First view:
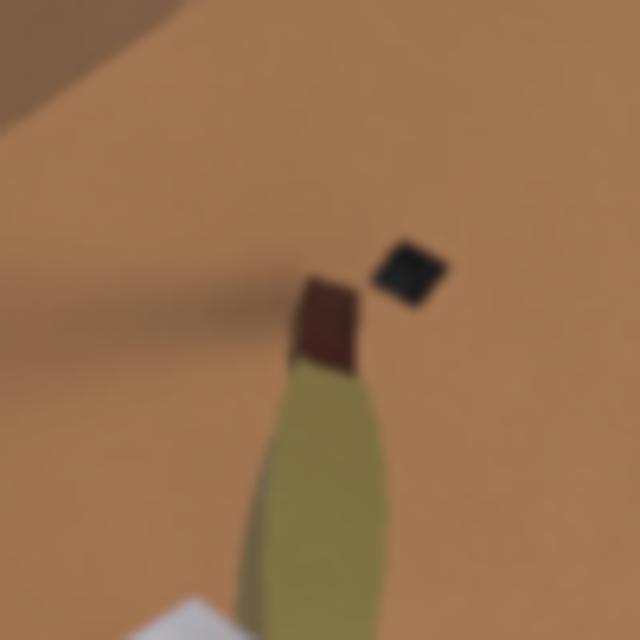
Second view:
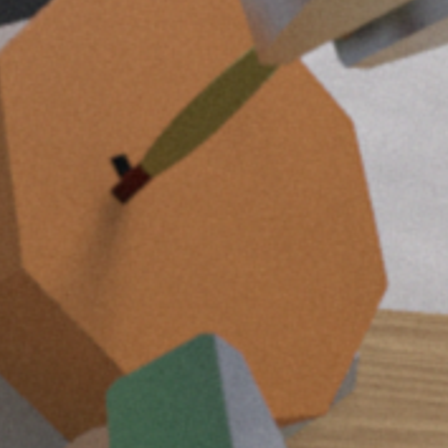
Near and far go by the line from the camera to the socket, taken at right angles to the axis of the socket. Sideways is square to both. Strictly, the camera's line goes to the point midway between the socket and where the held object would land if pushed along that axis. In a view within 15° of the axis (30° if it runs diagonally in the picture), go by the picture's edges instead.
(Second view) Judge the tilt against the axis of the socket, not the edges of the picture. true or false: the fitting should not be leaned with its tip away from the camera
true

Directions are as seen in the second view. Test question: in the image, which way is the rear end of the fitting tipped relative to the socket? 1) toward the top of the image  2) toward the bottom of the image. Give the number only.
1

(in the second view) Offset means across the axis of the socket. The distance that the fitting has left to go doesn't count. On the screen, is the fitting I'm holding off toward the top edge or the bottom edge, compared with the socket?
bottom

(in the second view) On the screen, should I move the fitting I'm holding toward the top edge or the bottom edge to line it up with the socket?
top

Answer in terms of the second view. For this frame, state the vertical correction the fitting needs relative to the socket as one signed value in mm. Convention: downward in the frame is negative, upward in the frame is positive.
+4.4 mm

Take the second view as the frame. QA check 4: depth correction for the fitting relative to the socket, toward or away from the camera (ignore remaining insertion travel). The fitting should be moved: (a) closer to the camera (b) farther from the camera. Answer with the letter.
b

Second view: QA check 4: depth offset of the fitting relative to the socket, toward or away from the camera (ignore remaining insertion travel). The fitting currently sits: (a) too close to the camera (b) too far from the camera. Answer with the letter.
a

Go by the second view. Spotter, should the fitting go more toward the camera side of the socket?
No
